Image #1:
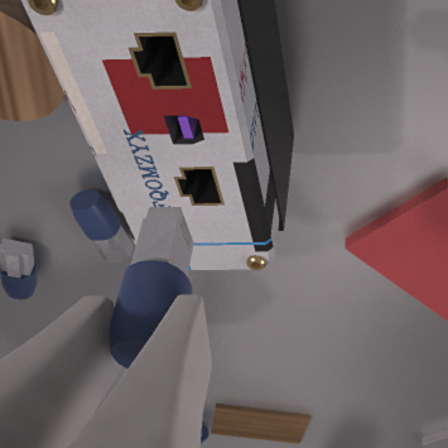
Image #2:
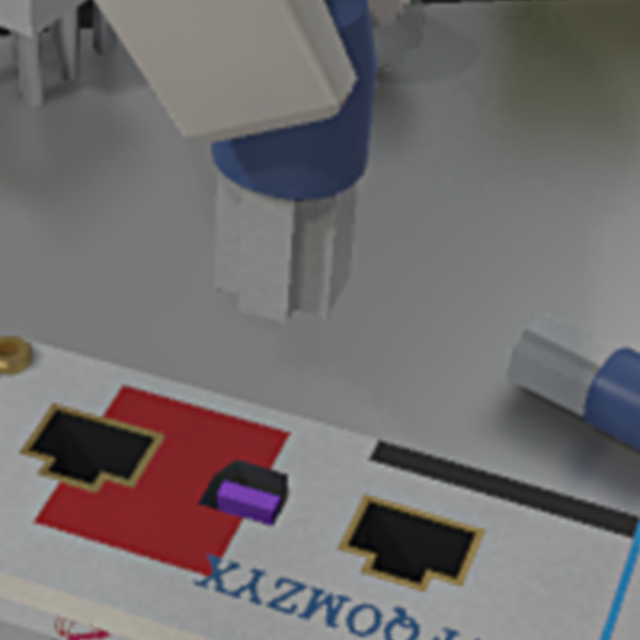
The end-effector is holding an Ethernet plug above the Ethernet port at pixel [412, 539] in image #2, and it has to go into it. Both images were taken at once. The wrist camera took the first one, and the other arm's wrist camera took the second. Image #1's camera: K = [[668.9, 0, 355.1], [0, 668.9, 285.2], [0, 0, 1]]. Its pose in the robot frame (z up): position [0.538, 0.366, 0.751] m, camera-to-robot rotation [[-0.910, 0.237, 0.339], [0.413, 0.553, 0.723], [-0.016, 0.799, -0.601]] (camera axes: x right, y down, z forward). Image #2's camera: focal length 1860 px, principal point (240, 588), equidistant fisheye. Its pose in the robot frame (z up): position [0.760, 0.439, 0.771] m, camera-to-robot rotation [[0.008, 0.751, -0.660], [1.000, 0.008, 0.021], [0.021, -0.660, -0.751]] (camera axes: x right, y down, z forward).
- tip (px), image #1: (172, 224)
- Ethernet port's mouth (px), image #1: (202, 186)
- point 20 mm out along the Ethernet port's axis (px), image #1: (189, 245)
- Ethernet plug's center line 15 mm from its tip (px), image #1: (159, 281)
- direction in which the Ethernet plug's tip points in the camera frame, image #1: [0.01, -0.81, 0.59]
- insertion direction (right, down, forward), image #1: [0.02, -0.80, 0.60]
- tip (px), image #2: (282, 284)
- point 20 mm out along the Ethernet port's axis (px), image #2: (430, 400)
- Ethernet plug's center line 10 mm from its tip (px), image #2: (286, 202)
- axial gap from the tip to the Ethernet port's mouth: 28.1 mm
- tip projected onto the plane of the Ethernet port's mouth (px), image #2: (272, 486)
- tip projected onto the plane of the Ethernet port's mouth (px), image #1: (193, 137)

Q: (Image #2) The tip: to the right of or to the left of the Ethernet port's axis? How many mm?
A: 15.4 mm left

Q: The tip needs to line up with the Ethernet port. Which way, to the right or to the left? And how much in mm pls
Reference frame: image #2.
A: 15.4 mm right

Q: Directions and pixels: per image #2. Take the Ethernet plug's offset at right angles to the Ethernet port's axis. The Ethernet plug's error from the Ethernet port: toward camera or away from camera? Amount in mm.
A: Away from camera, 6.0 mm.

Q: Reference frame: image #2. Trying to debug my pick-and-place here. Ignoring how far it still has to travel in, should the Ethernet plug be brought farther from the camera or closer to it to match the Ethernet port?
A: Closer

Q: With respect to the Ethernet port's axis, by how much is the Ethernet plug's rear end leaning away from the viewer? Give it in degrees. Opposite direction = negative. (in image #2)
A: 0
